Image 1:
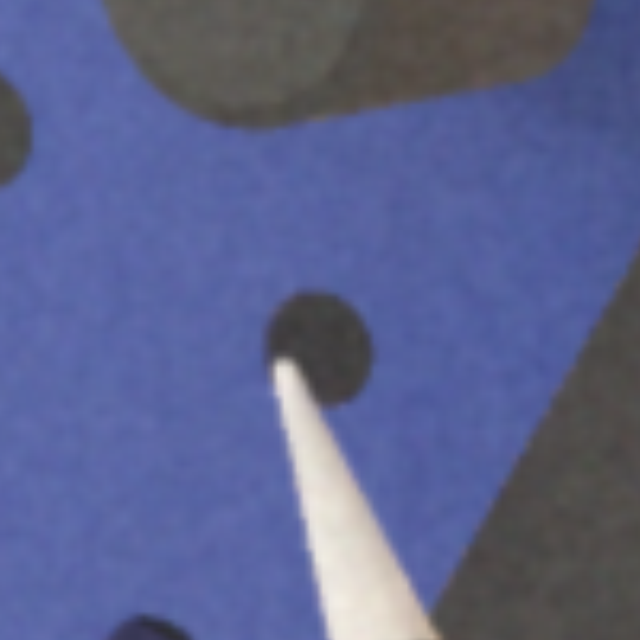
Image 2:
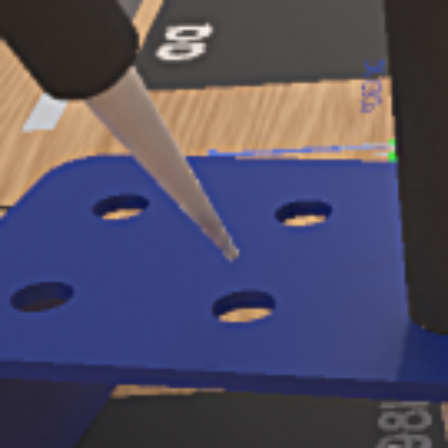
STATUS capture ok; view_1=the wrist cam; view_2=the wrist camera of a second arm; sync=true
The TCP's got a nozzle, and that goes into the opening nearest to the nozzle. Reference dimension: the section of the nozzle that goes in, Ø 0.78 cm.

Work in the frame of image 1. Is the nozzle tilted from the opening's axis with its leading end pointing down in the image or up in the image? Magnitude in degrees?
23° up
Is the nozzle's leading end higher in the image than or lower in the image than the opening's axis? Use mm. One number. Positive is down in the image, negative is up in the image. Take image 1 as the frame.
0.4
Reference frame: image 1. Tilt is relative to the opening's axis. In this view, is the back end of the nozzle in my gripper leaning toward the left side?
No
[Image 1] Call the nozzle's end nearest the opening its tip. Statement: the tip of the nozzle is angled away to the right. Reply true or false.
false
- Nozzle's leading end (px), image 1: (284, 369)
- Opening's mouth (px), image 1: (317, 351)
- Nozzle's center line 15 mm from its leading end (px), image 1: (325, 482)
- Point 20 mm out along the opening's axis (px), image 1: (254, 388)
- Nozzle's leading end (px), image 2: (233, 255)
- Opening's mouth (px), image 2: (243, 305)
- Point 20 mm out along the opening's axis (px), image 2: (226, 170)
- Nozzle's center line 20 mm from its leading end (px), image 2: (170, 170)
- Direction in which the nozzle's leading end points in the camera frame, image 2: [0.29, 0.55, 0.78]
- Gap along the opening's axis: 7.4 mm
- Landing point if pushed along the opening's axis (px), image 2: (239, 303)
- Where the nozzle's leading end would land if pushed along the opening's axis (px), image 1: (307, 356)
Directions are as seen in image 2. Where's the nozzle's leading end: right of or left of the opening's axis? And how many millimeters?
0.6 mm left
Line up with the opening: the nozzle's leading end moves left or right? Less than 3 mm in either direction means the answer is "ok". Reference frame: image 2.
ok
